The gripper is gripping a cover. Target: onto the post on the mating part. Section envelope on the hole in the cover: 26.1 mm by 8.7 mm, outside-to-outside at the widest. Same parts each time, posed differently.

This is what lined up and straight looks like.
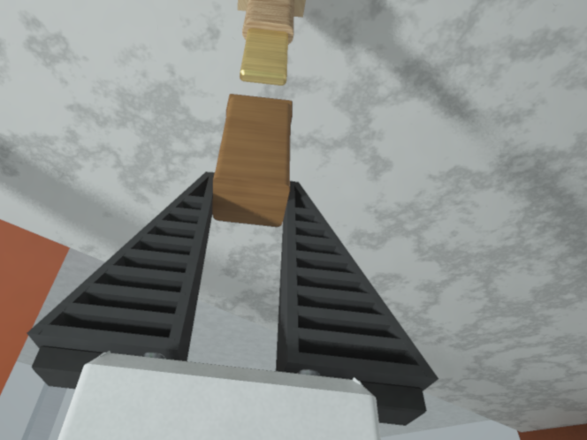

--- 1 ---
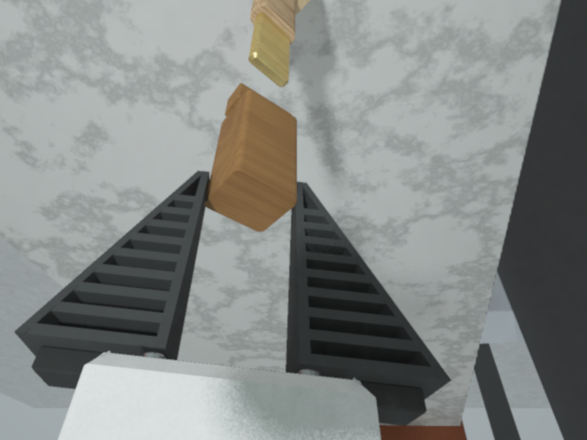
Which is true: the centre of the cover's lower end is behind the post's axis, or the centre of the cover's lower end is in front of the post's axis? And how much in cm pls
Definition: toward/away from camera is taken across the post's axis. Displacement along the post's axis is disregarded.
Behind, 0.3 cm
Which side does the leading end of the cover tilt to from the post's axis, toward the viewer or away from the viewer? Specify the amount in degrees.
0.0 degrees
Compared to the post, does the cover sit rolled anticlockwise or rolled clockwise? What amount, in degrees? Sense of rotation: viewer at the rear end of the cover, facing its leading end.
Anticlockwise, 6.7 degrees
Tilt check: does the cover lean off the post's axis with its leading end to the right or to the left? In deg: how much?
0.0 degrees
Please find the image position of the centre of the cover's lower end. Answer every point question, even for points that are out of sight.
(260,107)
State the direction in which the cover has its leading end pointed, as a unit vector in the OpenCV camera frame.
[0.08, -0.73, 0.68]

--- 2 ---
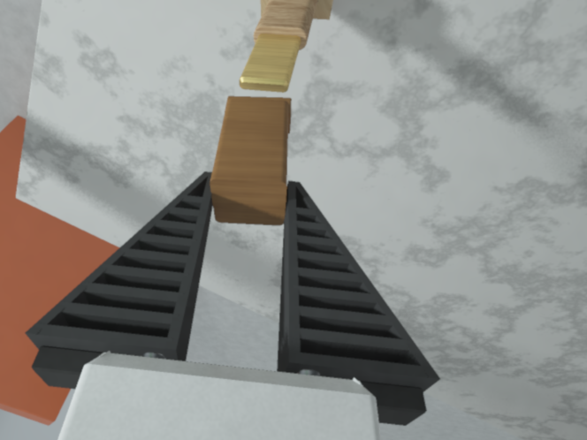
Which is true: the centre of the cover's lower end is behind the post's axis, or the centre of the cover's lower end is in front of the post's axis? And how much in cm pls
Behind, 0.3 cm
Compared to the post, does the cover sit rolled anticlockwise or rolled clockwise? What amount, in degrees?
Clockwise, 1.3 degrees
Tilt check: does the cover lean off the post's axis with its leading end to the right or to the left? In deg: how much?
Left, 7.4 degrees
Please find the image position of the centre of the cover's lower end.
(259,107)
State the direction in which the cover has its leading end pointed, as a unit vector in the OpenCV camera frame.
[0.08, -0.73, 0.68]
